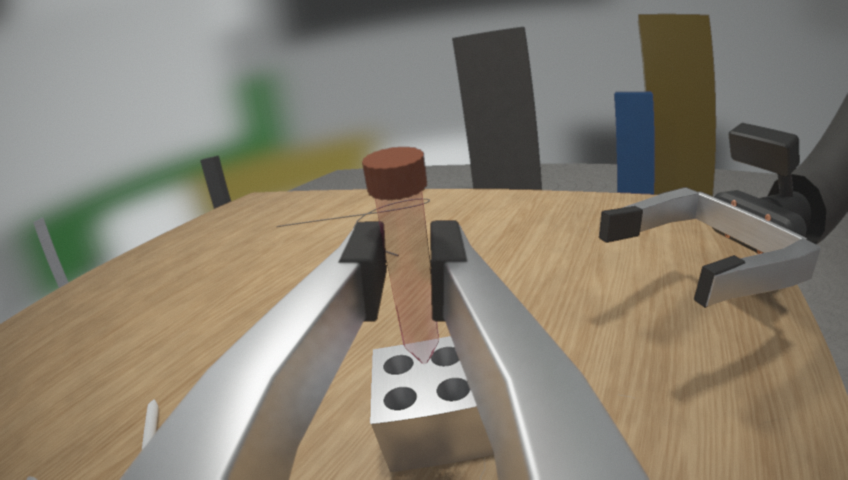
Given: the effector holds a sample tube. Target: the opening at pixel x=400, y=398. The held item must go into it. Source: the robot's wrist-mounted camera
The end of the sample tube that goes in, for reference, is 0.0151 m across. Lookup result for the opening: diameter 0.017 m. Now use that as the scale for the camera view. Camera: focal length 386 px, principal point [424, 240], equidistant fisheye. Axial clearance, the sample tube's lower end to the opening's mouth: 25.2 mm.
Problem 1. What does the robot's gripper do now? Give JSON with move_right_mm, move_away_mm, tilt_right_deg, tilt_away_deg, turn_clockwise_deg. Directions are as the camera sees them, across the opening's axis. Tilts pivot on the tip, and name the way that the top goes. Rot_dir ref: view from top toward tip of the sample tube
{"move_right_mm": -14.8, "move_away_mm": 6.4, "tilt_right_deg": -1, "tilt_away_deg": 10, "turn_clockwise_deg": 0}
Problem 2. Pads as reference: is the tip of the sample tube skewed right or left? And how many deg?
right, 5.1 degrees
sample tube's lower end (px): [424, 360]
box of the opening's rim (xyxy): [383, 386, 417, 410]
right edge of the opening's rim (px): [417, 394]
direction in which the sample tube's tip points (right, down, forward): [0.10, 0.84, 0.53]
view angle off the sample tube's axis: 40.3 degrees
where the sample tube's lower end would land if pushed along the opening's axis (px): [432, 400]
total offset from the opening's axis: 16.2 mm
